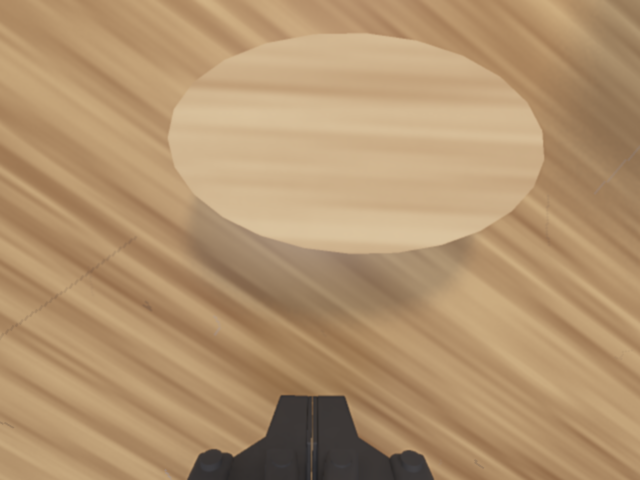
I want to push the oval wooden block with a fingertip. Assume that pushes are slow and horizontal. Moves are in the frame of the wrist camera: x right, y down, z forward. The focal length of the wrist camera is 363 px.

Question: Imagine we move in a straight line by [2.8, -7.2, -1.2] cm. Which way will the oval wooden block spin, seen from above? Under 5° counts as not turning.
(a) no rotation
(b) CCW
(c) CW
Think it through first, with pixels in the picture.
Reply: The push goes from [312, 426] to [417, 173].
In the picture, it goes mostly up.
The center of mass is at [352, 152].
The push's line passes right of the center of mass.
Pushing up, right of the center of mass, turns it counterclockwise.
Answer: b

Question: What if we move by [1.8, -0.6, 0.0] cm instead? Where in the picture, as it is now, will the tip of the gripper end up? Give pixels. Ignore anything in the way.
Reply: [372, 405]
